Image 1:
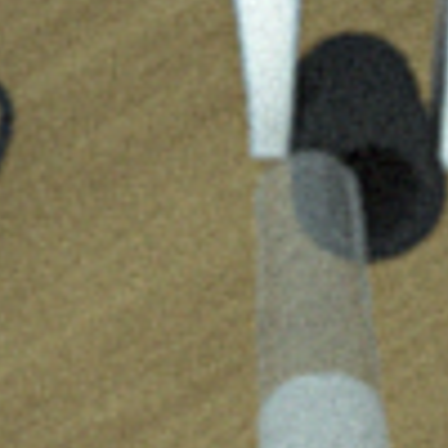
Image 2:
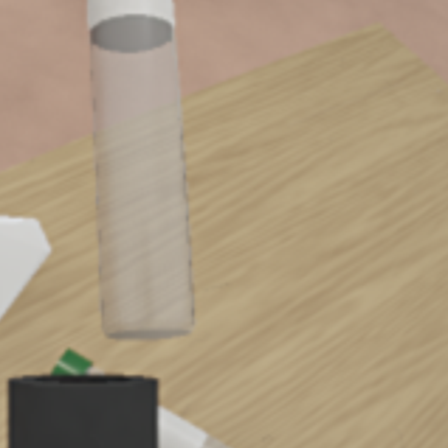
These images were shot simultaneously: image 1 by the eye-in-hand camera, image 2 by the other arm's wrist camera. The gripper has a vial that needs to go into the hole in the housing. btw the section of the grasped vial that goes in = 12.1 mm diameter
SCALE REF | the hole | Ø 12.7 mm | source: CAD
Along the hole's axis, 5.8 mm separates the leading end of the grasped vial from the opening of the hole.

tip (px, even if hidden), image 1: [306, 191]
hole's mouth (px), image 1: [370, 191]
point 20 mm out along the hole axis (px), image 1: [381, 257]
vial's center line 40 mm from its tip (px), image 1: [320, 405]
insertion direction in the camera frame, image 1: [0.01, -0.42, 0.91]
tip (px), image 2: [148, 334]
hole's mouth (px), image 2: [83, 379]
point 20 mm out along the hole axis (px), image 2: [83, 225]
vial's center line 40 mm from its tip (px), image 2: [132, 50]
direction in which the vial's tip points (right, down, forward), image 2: [0.03, 0.99, -0.17]
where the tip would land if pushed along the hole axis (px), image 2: [148, 380]
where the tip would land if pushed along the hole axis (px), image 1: [305, 173]
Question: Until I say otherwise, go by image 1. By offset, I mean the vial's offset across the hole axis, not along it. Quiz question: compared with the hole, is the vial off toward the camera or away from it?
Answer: Toward it
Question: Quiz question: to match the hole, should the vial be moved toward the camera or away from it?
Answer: Away from it
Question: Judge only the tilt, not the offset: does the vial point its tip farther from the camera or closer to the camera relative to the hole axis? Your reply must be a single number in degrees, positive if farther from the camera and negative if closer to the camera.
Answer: -10
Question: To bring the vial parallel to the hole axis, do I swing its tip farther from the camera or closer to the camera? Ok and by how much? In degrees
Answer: farther, 10°
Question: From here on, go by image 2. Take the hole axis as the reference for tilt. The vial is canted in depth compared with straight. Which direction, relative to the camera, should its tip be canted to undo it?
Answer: Away from the camera
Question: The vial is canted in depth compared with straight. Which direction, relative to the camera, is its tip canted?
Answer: Toward the camera
